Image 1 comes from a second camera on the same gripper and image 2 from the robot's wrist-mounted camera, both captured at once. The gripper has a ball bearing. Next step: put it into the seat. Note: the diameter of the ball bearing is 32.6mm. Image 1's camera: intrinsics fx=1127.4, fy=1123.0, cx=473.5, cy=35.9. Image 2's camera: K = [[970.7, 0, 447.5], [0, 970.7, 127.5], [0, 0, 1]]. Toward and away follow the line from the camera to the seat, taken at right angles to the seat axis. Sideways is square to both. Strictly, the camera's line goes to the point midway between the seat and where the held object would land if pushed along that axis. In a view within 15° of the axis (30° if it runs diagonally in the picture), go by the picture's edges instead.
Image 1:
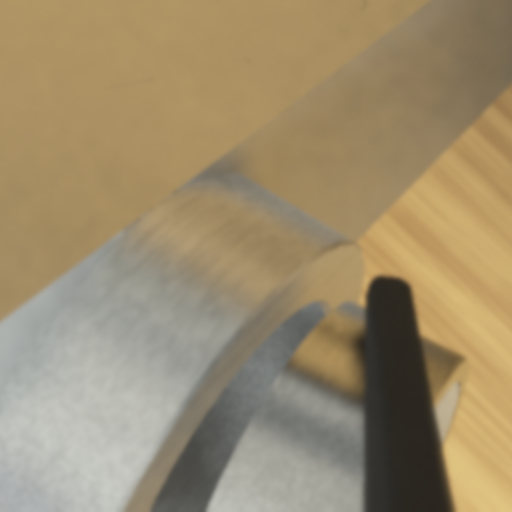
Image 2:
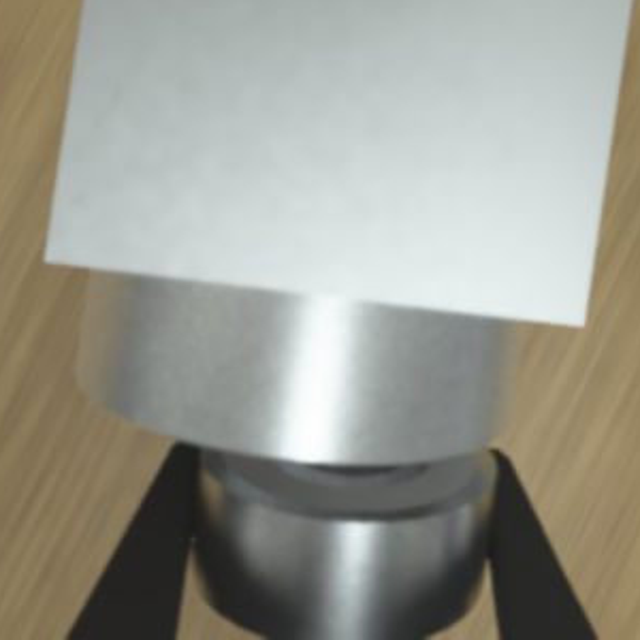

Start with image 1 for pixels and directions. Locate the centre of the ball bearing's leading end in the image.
(278, 455)
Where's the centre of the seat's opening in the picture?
(238, 444)
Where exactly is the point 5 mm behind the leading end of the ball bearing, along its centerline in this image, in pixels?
(322, 479)
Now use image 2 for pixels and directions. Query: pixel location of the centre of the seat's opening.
(299, 387)
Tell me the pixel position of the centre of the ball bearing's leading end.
(350, 452)
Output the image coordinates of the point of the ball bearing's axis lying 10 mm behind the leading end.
(342, 539)
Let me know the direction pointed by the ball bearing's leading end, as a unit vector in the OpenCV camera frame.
[0.10, -0.99, -0.07]
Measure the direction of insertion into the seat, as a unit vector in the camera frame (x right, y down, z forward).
[0.15, -0.99, 0.00]
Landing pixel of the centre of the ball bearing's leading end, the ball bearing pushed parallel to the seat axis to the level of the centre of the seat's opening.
(358, 401)
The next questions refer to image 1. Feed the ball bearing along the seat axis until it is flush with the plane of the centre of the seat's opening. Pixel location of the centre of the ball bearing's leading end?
(231, 424)
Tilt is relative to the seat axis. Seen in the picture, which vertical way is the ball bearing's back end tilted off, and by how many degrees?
Up, 5°
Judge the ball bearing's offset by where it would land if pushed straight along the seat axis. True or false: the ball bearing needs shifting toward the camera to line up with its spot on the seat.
False
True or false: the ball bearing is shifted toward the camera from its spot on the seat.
True
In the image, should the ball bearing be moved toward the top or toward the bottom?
Bottom
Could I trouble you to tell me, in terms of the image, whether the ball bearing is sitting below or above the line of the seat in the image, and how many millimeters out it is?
Above, 1.2 mm
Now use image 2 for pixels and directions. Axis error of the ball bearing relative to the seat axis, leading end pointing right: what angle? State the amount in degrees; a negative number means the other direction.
-3
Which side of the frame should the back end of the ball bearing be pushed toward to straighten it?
Left
